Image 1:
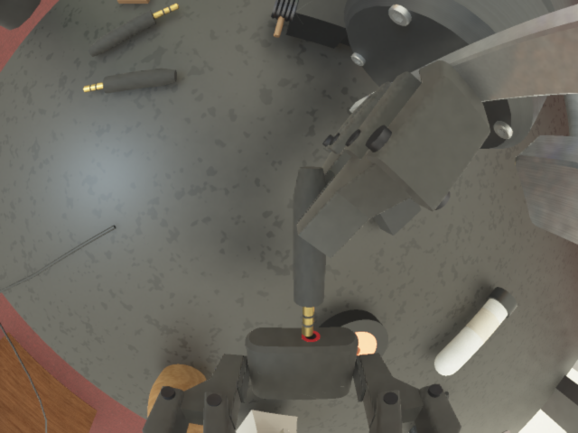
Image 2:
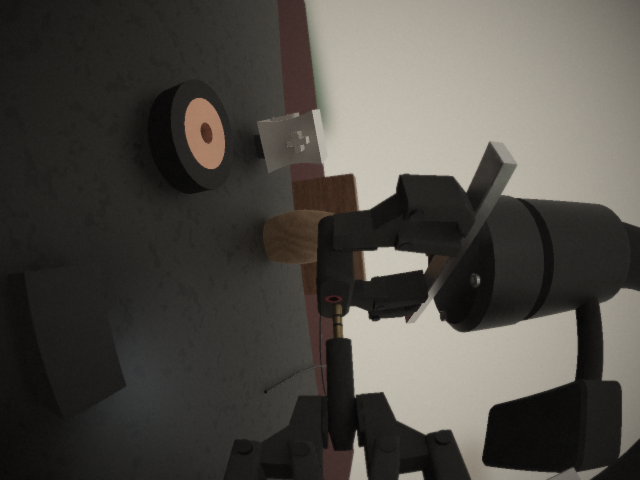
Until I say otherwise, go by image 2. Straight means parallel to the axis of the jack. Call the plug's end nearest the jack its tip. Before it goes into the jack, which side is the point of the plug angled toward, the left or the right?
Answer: It's angled toward the left.
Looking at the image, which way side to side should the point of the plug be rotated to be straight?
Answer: Right
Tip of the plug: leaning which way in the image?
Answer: Left
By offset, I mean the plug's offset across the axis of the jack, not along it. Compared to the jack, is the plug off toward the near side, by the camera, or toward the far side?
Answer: Toward the far side, 1.2 mm.
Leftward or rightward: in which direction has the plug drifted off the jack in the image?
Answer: Rightward
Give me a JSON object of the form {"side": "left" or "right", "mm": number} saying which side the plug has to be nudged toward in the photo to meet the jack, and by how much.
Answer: {"side": "left", "mm": 1.2}
